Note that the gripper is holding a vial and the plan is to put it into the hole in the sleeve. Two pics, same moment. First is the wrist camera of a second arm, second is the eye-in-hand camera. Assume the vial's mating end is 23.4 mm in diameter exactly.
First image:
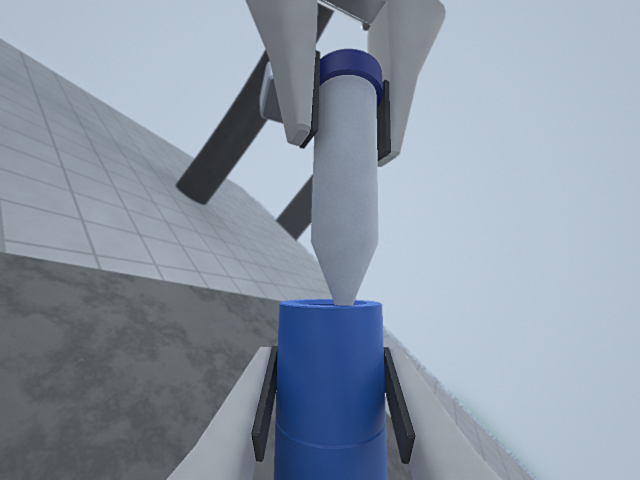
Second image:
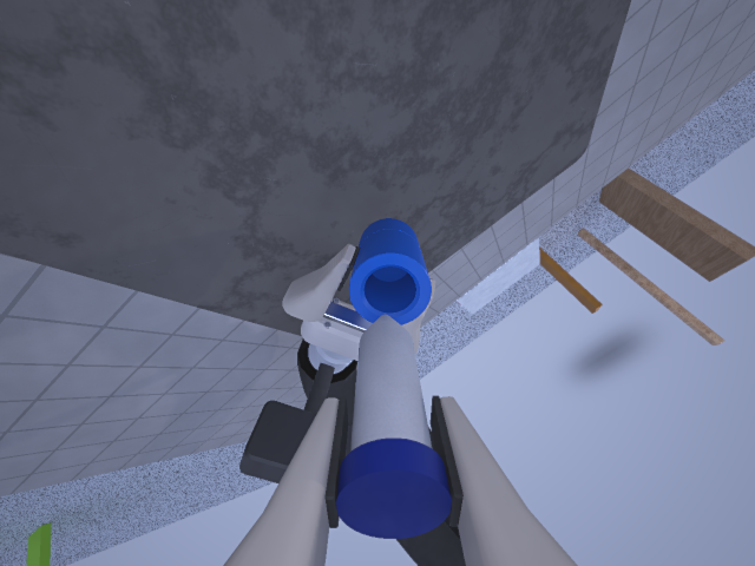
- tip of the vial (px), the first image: (343, 305)
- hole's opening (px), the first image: (330, 302)
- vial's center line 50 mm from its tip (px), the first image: (344, 165)
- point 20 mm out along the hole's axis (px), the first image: (330, 251)
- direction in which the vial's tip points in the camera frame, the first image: [-0.03, 0.98, -0.18]
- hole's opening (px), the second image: (390, 292)
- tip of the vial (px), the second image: (384, 319)
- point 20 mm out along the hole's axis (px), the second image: (390, 314)
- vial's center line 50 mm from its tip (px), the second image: (388, 395)
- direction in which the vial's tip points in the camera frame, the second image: [0.00, -0.42, 0.91]
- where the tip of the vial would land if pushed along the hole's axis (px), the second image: (384, 319)
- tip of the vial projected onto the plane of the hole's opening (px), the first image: (343, 305)

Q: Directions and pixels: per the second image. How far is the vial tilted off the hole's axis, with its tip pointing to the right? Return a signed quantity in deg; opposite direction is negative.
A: -1

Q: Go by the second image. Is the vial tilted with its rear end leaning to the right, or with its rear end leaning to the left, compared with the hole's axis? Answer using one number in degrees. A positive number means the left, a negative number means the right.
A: -1

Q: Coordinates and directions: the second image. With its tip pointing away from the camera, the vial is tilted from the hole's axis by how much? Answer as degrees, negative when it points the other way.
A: 1

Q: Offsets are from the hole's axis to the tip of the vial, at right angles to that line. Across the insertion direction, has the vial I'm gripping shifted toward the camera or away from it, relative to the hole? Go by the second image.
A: It has shifted away from the camera.

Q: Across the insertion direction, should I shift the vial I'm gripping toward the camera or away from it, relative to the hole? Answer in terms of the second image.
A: I should shift it toward the camera.
